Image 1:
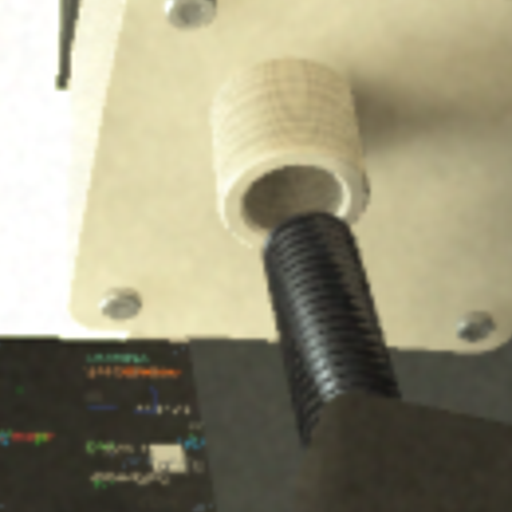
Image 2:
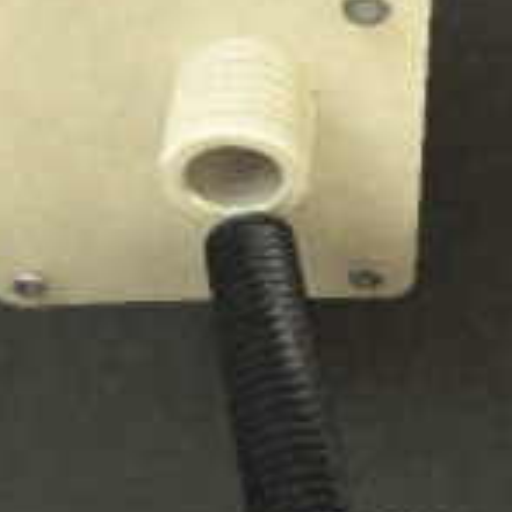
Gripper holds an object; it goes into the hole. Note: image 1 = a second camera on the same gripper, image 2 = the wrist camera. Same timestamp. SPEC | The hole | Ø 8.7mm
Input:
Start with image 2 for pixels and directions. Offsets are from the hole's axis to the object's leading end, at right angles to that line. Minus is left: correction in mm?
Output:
-2 mm

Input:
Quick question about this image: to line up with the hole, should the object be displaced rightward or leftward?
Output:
It should be displaced leftward.

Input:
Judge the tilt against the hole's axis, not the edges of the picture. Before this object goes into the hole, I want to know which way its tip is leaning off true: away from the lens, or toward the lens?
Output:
Away from the lens

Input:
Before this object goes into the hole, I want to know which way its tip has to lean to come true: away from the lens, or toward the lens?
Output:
Toward the lens

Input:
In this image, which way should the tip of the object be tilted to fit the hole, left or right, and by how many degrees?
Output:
Right, 11 degrees

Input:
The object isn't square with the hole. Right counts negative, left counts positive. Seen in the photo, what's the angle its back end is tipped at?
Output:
-11°
